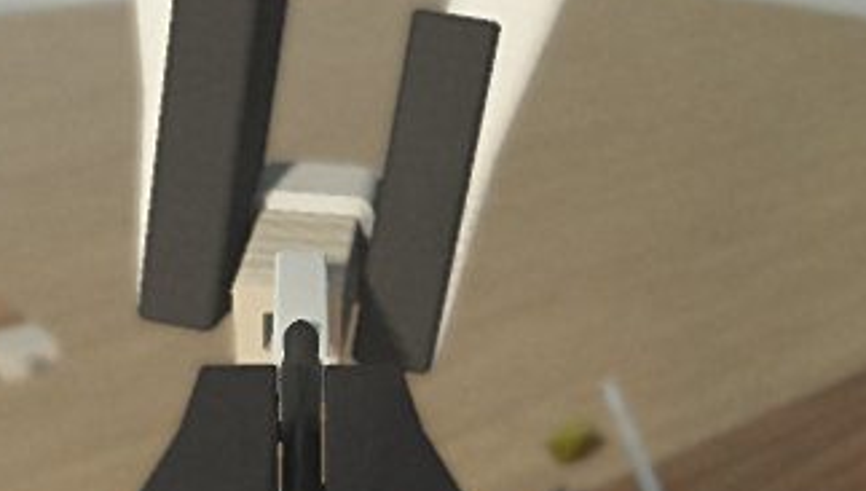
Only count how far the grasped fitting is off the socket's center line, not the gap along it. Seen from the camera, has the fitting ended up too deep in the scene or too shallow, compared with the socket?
Too shallow
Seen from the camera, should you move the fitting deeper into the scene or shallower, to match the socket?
Deeper
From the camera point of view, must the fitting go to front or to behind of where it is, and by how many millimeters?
To behind, 10.1 mm
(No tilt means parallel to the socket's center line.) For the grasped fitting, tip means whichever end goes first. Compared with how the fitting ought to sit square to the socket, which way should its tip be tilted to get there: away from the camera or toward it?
Toward it
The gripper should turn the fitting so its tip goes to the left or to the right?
So the tip goes to the right.
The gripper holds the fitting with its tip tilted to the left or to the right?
The tip is tilted to the left.
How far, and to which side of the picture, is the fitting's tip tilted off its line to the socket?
8° to the left
